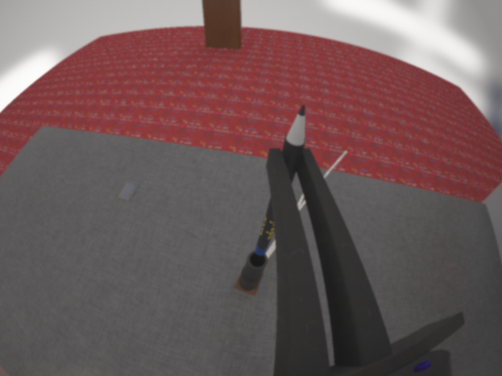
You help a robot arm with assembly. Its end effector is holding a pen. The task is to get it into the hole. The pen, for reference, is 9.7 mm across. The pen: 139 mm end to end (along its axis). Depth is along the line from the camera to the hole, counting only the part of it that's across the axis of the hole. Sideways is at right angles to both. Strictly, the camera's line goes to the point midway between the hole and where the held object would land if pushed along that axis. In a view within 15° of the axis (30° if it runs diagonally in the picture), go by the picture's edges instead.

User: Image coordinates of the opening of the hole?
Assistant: (257, 259)

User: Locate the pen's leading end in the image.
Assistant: (260, 250)

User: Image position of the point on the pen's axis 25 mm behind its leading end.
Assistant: (264, 238)

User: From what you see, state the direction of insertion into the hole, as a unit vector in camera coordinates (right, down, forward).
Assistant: [0.02, 0.69, 0.72]

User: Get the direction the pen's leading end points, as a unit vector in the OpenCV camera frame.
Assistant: [0.02, 0.69, 0.72]

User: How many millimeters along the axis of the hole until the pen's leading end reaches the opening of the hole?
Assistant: 17.3 mm

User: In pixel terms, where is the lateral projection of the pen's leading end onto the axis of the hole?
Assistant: (260, 252)

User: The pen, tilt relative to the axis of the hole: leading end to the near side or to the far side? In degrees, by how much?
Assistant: 0.0 degrees

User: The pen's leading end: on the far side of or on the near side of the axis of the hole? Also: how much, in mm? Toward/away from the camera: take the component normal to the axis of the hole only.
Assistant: 1.4 mm to the far side

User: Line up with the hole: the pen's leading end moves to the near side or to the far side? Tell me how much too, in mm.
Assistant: 1.4 mm to the near side

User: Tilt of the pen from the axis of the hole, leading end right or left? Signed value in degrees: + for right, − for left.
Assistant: 0.1

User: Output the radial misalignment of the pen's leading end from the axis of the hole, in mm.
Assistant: 1.5

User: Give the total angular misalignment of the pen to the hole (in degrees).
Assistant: 0.1
